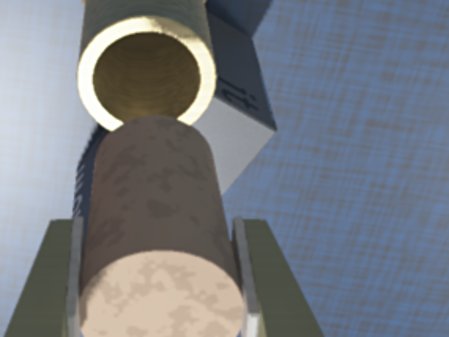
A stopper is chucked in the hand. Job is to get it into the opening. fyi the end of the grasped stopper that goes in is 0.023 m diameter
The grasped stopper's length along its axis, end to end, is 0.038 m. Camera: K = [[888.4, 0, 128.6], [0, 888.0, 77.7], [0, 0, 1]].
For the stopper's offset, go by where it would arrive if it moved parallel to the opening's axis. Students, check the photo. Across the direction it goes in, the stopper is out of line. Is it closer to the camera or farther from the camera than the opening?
Farther
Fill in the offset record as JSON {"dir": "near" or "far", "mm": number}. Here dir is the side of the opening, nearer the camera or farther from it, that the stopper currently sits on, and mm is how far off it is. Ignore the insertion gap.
{"dir": "far", "mm": 0.9}
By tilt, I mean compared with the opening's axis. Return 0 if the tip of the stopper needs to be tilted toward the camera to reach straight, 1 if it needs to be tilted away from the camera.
1
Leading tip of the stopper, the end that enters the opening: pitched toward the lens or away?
Toward the lens
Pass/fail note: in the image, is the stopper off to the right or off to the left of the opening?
Off to the right
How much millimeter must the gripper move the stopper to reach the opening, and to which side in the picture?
1.0 mm to the left
